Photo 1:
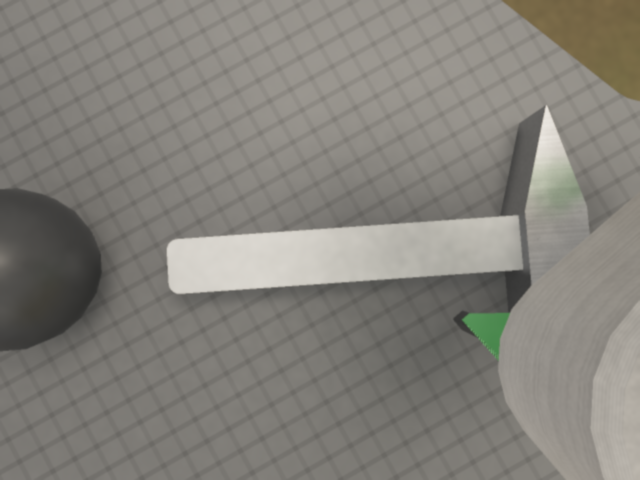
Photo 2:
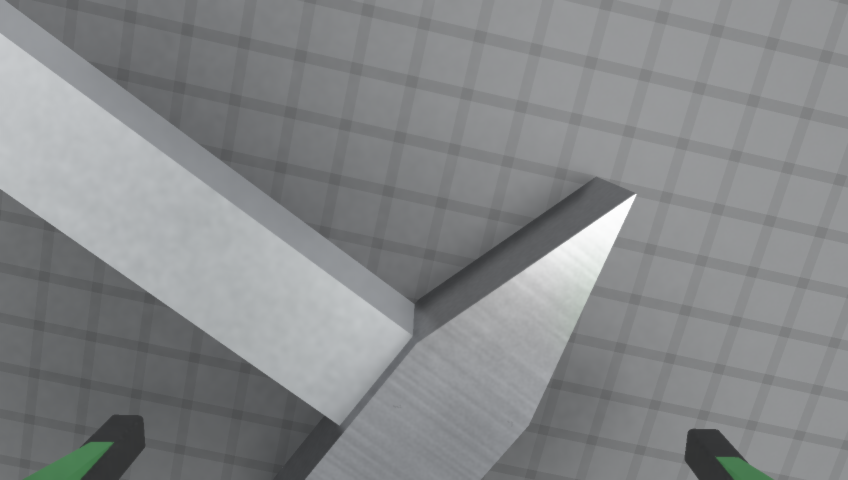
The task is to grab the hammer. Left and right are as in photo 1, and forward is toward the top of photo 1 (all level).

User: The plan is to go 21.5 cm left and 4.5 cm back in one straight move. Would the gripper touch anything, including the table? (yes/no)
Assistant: no
